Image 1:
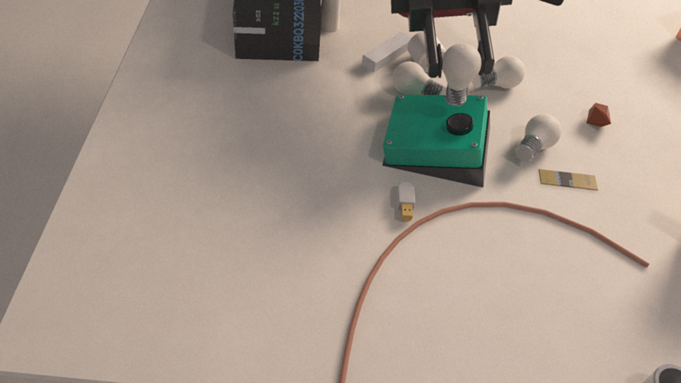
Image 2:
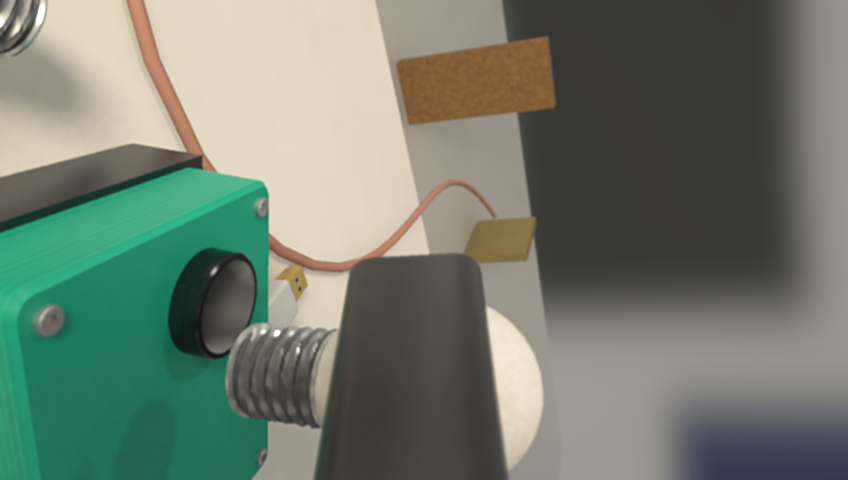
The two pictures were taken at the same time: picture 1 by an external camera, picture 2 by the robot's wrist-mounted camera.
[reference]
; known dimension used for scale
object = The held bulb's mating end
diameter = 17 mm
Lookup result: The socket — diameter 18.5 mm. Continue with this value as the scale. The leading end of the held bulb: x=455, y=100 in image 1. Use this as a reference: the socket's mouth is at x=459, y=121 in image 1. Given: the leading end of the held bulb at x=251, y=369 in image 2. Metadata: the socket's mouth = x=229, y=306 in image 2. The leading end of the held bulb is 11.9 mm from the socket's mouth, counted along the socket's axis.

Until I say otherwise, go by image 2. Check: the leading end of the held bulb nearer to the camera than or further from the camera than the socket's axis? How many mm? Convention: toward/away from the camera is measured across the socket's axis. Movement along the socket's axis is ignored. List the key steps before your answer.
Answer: Image 2: leading end at x=251, y=369, socket at x=229, y=306
Image 1: leading end at x=455, y=100, socket at x=459, y=121
Let g be the gap along the axis, d the offset away from image 2's camera, and s the offset downward in image 2
s ≈ 10.2 mm
In image 2 it looks 6.5 mm out along the axis: 0.88 g + 0.48 d - 0.02 s = 6.5
In image 1 it looks 17.3 mm out along the axis: 0.76 g - 0.49 d + 0.44 s = 17.3
Solving: g = 11.9 mm, d = -7.8 mm
=> Nearer, 7.8 mm
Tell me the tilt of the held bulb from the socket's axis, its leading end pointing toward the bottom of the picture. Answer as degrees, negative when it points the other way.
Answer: +7
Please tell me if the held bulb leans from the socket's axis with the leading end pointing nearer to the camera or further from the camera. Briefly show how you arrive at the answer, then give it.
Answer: If it were straight, the held bulb would be seen about 64° from end-on
It's seen about 58° from end-on
Its tail end leans 64 - 58 = 6° nearer to the camera, so its leading end points further from the camera
=> Further
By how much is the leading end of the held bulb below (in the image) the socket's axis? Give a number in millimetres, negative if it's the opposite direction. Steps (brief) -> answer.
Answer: Leading end at x=251, y=369, socket at x=229, y=306
Gap along the axis ≈ 11.9 mm
Pushed straight in, it lands at x=192, y=354
Its miss has a component of 55.2 px toward the bottom of the picture
Scale that way ≈ 5.43 px/mm
Offset = 55.2 / 5.43 = 10.2 mm
=> +10.2
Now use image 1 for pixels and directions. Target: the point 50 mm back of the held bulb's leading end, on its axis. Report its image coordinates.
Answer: x=463, y=47
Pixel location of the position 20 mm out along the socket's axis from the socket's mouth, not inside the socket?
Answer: x=458, y=102
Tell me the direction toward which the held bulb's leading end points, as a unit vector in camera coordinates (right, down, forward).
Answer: [0.01, 0.68, 0.73]
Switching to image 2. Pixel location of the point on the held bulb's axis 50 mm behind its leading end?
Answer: x=535, y=402
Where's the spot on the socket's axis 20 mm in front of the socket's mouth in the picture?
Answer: x=323, y=328
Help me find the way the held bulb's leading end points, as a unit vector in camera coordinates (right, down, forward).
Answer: [-0.95, -0.04, 0.31]
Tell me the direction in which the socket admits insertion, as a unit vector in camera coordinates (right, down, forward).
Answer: [-0.96, -0.18, 0.23]
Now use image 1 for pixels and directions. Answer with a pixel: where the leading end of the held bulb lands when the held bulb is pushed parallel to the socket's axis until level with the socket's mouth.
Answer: x=456, y=111
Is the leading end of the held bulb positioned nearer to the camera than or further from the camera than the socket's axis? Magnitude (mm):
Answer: Further, 12.6 mm
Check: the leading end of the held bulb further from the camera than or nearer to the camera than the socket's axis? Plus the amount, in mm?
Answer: Further, 12.6 mm
